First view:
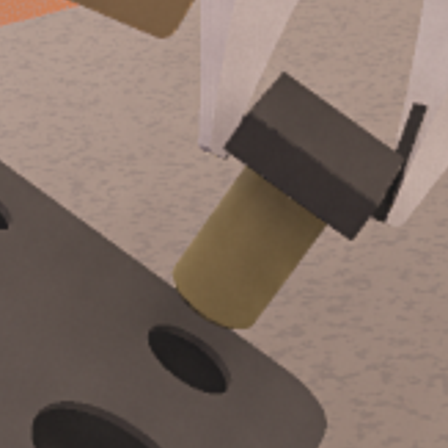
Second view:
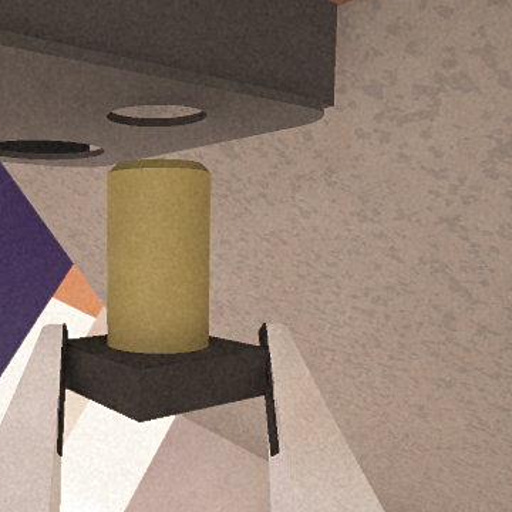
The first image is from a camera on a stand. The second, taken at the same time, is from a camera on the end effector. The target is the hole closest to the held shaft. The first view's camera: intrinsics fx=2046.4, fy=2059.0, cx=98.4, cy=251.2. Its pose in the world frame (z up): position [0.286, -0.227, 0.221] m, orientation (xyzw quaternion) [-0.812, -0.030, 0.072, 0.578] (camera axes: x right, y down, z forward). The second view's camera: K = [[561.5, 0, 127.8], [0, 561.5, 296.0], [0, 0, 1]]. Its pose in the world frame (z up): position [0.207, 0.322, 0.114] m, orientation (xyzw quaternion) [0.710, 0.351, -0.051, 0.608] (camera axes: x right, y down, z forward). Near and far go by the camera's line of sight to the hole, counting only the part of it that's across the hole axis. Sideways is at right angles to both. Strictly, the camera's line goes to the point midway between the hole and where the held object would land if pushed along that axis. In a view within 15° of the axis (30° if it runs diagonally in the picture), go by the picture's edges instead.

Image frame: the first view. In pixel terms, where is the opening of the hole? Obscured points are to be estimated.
[189, 358]
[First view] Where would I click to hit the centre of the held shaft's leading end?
[209, 301]
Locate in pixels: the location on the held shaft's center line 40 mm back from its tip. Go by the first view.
[304, 169]
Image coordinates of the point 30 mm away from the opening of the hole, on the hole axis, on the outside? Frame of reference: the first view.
[260, 262]
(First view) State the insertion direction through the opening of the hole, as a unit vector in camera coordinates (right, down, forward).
[-0.51, 0.74, 0.44]
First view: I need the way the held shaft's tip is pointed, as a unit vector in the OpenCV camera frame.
[-0.51, 0.74, 0.44]
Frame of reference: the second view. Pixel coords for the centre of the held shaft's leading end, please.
[158, 165]
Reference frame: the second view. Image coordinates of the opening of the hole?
[156, 116]
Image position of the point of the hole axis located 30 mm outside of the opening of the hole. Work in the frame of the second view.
[155, 248]
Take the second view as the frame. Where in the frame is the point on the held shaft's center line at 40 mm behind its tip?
[157, 346]
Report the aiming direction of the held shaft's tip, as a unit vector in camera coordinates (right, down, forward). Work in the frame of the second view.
[0.00, -0.99, -0.10]
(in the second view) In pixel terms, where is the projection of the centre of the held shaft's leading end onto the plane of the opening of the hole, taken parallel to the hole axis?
[158, 109]
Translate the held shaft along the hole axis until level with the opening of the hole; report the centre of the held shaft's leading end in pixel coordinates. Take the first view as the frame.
[182, 338]
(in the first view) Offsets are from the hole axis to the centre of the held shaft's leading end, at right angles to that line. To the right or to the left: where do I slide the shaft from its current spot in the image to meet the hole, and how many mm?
To the right, 4 mm
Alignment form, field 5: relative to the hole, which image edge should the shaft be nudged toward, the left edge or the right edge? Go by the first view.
Right edge
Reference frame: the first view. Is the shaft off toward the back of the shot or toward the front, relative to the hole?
Toward the back
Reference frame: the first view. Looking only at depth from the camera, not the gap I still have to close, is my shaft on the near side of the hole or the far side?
It's on the far side.
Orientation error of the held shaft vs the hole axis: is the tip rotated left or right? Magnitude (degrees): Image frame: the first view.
0°
